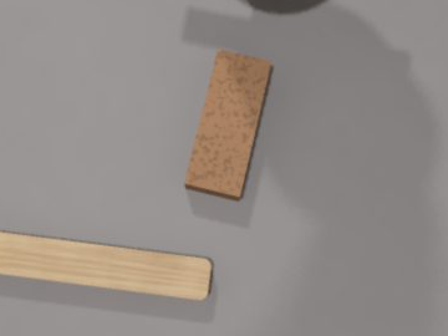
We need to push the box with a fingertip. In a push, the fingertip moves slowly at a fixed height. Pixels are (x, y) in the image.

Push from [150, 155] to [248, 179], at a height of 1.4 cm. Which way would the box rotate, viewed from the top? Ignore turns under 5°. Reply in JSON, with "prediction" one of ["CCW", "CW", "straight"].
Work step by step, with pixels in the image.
In the image, it goes mostly right.
The center of mass is at [228, 125].
The push's line passes below the center of mass.
Pushing right, below the center of mass, turns it counterclockwise.
Answer: {"prediction": "CCW"}
